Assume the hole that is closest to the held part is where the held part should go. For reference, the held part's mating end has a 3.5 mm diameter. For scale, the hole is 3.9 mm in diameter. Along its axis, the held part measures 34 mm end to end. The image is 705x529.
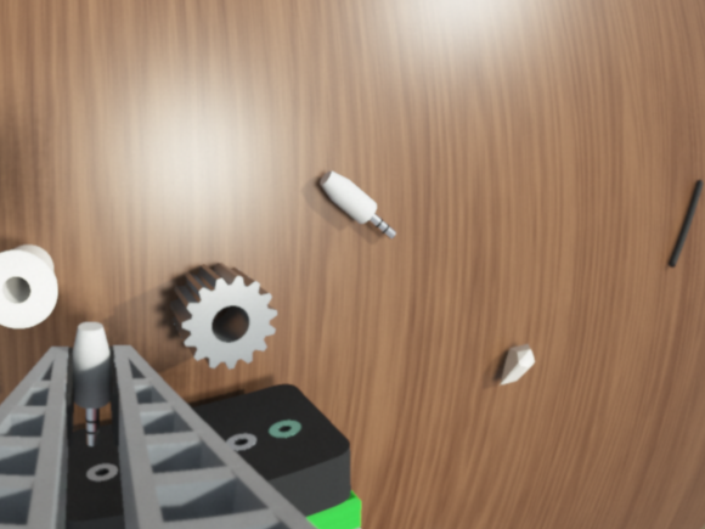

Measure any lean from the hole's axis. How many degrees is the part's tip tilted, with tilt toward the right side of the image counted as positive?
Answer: -9°
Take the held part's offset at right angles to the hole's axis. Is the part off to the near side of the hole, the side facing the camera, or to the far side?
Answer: near
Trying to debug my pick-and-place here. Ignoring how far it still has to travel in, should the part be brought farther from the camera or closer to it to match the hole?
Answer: Farther
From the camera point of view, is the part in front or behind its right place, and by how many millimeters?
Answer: In front, 3 mm
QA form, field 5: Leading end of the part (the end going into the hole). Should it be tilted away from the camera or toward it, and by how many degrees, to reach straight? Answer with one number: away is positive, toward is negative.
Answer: -7°
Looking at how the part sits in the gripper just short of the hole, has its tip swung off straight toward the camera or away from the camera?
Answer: Its tip has swung 7° away from the camera.
